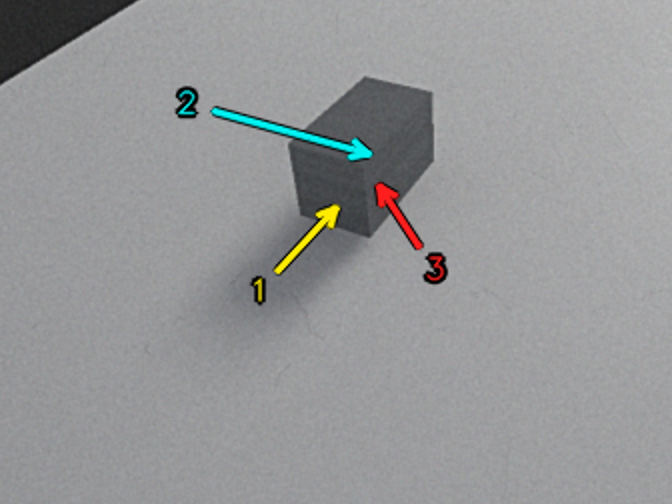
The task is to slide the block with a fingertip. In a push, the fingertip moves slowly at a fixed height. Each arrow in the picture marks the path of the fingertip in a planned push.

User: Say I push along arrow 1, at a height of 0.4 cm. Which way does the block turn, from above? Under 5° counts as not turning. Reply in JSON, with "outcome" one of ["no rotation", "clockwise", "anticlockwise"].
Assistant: {"outcome": "no rotation"}
